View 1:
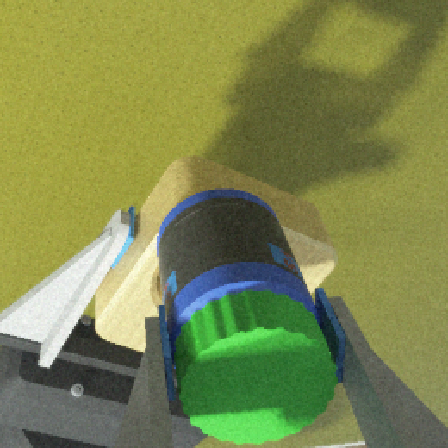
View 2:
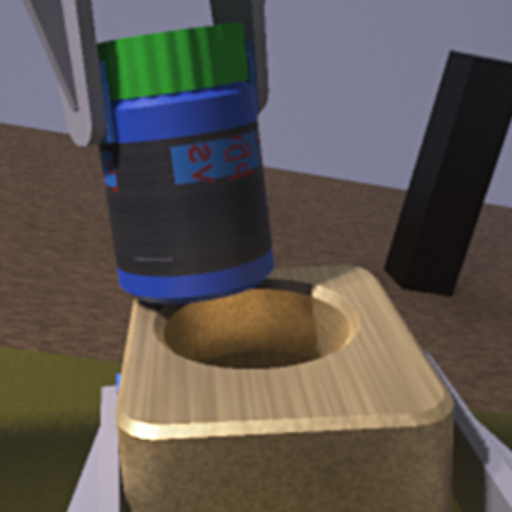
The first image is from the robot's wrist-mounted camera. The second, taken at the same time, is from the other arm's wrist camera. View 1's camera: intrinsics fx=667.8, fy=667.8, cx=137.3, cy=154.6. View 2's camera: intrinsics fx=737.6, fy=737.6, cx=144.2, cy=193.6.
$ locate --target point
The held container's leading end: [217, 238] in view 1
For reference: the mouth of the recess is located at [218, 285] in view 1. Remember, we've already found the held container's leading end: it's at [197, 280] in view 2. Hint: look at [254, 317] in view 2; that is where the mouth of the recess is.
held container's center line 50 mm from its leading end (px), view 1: [253, 368]
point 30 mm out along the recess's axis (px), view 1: [235, 365]
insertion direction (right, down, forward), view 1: [-0.05, -0.56, 0.83]
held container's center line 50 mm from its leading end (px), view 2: [168, 62]
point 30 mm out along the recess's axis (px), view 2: [245, 178]
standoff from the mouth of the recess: 2.0 mm
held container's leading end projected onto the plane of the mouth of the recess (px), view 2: [198, 288]
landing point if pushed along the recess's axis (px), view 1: [216, 234]
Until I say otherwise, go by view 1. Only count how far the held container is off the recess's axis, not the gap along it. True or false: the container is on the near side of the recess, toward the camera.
True
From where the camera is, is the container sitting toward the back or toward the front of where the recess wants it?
front
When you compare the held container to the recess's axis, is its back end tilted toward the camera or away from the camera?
toward
